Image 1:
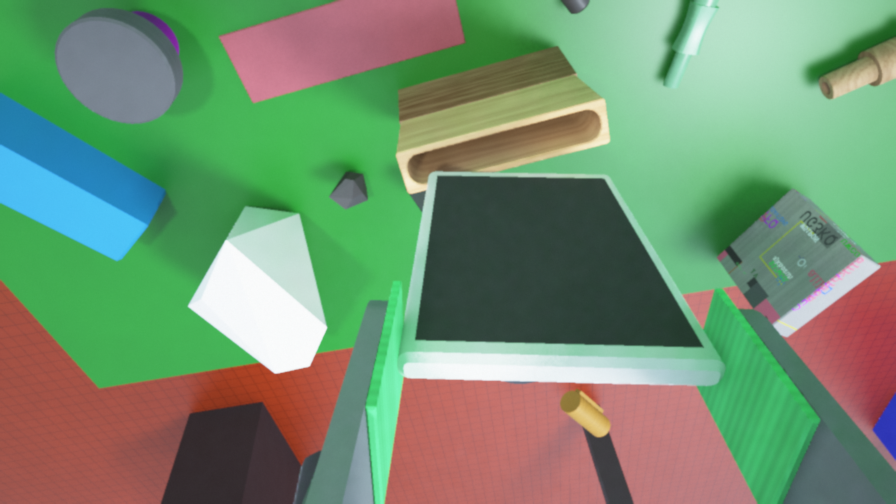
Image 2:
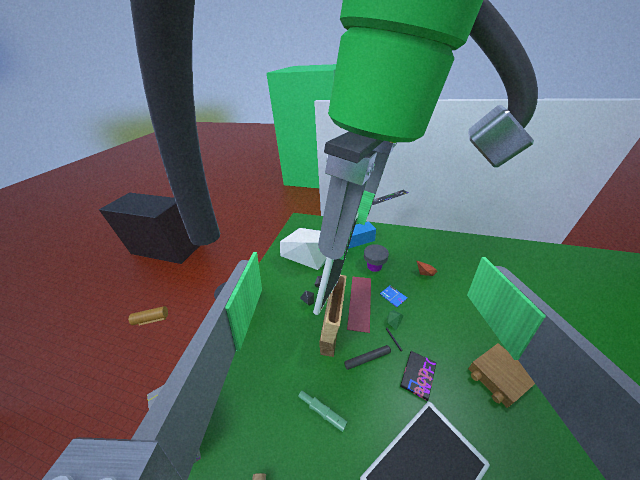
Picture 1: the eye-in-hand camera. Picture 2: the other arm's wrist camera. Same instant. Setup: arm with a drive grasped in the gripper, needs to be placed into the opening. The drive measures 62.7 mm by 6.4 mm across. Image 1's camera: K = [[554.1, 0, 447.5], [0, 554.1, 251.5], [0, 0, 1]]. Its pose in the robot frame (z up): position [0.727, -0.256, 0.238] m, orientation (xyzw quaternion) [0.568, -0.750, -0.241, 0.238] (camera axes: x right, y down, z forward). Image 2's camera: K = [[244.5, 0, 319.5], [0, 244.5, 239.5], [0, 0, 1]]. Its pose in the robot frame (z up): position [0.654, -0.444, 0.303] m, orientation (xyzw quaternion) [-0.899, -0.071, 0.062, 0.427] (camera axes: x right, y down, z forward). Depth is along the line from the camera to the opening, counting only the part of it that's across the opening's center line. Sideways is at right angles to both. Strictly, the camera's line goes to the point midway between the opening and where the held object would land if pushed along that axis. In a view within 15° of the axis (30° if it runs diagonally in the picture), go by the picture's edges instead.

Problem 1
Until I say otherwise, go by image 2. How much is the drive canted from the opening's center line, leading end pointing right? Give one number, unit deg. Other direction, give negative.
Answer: -0.5

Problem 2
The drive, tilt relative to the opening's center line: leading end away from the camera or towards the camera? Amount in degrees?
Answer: towards, 3.8 deg

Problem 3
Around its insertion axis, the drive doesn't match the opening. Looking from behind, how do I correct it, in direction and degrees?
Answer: Counter-clockwise by 15.0°

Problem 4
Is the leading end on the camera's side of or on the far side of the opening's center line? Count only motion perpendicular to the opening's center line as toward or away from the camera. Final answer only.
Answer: camera's side

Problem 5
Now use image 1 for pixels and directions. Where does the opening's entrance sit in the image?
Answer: (503, 148)

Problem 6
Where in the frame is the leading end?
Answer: (518, 180)

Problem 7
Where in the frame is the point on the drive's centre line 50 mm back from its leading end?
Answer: (533, 248)

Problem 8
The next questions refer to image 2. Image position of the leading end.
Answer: (326, 295)

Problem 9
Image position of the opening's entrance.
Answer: (337, 296)

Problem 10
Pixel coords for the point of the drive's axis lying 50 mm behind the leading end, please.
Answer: (335, 263)

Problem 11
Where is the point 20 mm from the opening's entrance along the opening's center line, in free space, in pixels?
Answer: (340, 286)

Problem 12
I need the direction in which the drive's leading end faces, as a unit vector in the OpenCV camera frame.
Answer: [-0.16, 0.78, 0.60]

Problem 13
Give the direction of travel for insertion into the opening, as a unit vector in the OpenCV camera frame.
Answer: [-0.14, 0.75, 0.65]

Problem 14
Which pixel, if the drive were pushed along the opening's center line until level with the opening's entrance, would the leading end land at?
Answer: (326, 296)

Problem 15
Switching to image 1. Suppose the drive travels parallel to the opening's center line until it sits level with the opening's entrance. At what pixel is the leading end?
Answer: (517, 178)

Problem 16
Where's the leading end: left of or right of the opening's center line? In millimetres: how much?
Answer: right, 0.9 mm

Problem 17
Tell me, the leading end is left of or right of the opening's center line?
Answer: right
